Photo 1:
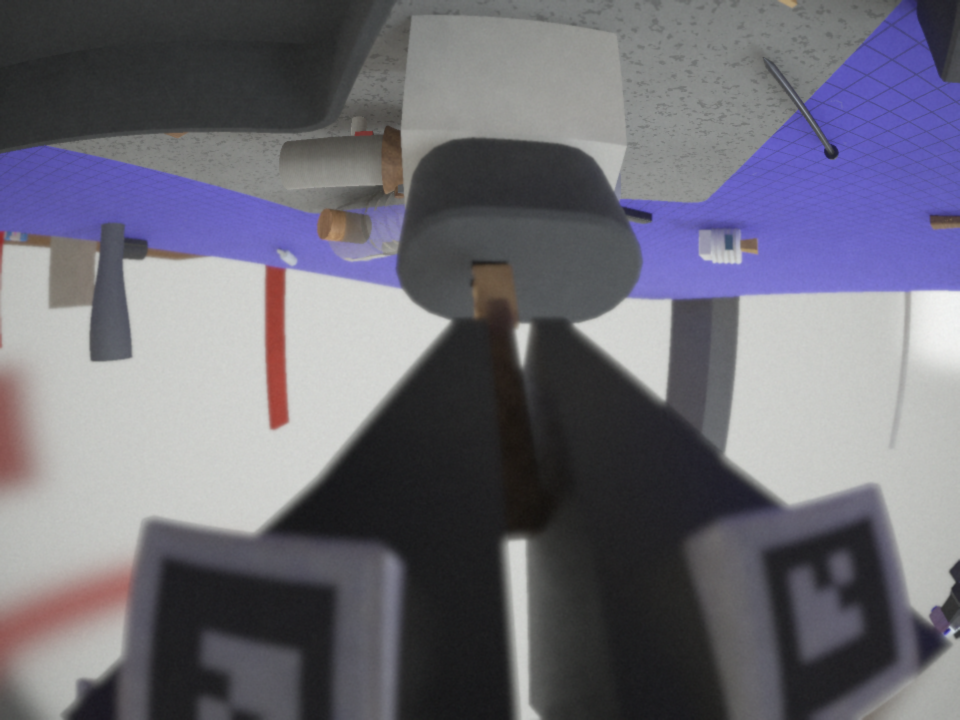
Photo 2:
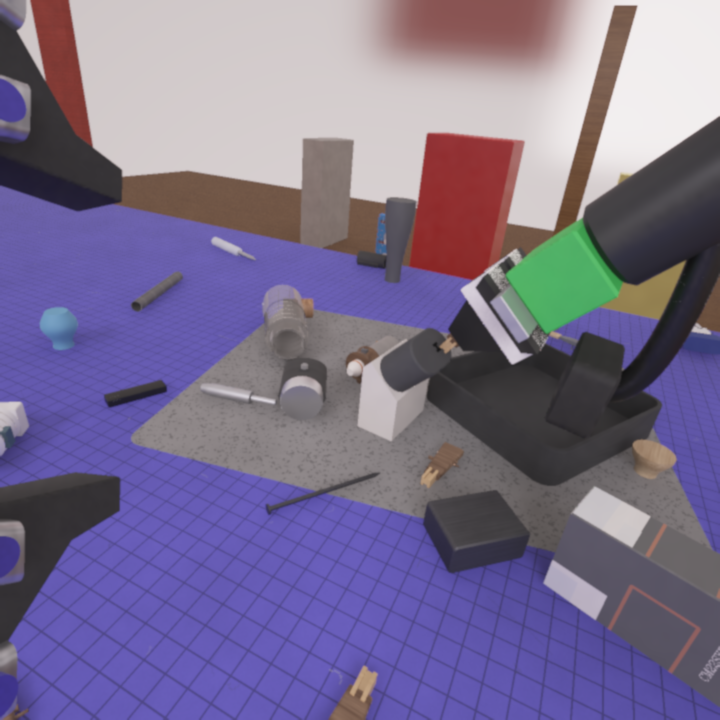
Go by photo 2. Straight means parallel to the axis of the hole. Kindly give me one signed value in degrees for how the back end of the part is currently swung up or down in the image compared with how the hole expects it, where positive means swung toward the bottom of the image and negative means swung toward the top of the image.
-8.6°

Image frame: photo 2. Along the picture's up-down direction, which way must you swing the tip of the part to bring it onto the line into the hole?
Upward

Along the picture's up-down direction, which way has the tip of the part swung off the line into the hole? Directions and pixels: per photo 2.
Downward

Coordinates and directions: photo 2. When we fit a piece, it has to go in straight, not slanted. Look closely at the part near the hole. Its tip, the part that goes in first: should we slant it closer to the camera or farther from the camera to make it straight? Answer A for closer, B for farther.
A

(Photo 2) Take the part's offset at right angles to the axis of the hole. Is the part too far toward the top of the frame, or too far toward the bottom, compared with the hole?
Too far toward the bottom

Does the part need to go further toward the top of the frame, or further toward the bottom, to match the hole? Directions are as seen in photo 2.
Further toward the top
